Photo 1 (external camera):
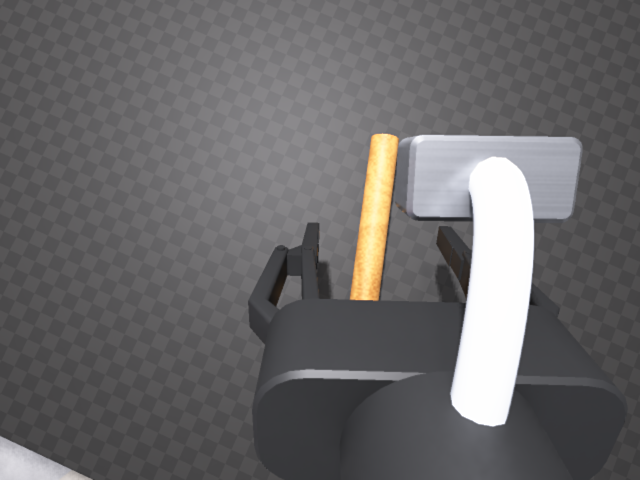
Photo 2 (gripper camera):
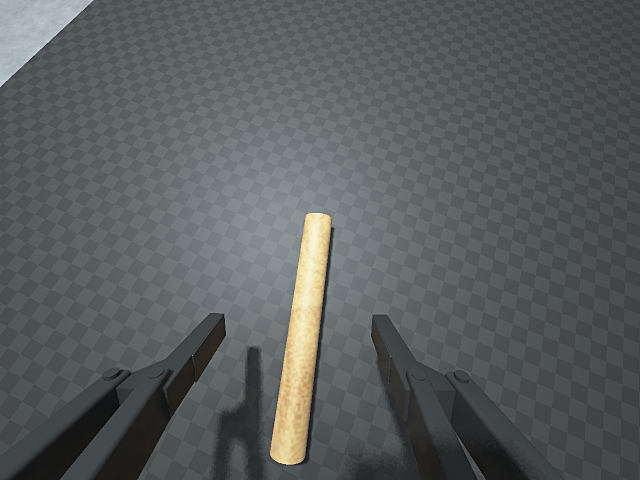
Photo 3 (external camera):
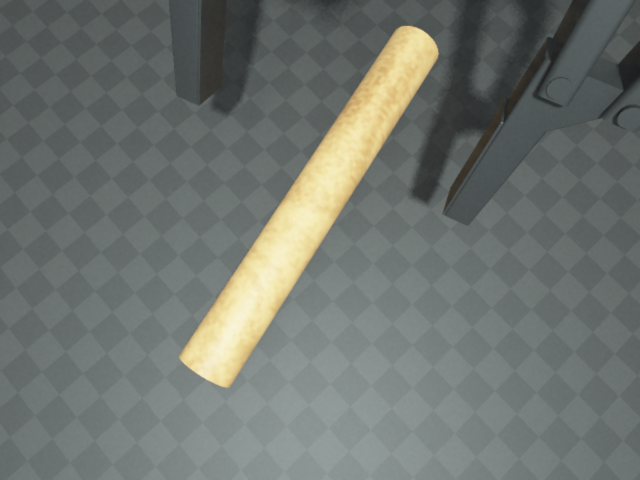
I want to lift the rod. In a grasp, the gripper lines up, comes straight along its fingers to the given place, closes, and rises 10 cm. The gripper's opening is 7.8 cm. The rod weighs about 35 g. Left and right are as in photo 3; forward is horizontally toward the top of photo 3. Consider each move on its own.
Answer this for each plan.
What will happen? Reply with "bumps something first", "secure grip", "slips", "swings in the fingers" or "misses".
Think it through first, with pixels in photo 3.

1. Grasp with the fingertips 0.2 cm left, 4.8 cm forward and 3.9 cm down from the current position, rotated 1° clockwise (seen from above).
Open fingertips: (233, 38) and (405, 116)
Their height above the table: 1.7 cm
Way in: clear.
The fingers overlap it by 0.9 cm from their tips.
Width at the pads: 2.0 cm
Once gripped, the pads press on it about 15° from head-on.
Weight: about 35 g
Center of mass: (318, 195)
The pads can hold that.
Answer: secure grip

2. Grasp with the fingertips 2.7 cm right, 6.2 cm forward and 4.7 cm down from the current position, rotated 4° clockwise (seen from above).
Open fingertips: (308, 20) and (468, 100)
Their height above the table: 0.8 cm
Way in: clear.
The fingers overlap it by 1.7 cm from their tips.
Width at the pads: 2.1 cm
Once gripped, the pads press on it head-on.
Weight: about 35 g
Center of mass: (318, 195)
The pads can hold that.
Answer: secure grip

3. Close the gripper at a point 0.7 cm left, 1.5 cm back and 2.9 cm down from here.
Open fingertips: (207, 177) and (404, 267)
Their height above the table: 2.6 cm
Way in: clear.
Between the pads: nothing. They close 0.1 cm short of it.
Answer: misses

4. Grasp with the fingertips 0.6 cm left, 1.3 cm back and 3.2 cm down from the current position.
Open fingertips: (211, 172) and (405, 261)
Their height above the table: 2.4 cm
Way in: clear.
The fingers overlap it by 0.1 cm from their tips.
They meet a corner or a slope.
That's too steep for friction to hold.
Answer: slips

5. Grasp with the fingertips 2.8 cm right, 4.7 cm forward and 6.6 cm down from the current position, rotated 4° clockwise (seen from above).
Open fingertips: (310, 74) and (458, 149)
Their height above the table: -1.1 cm
Way in: a finger hits the table at (495, 122).
Answer: bumps something first
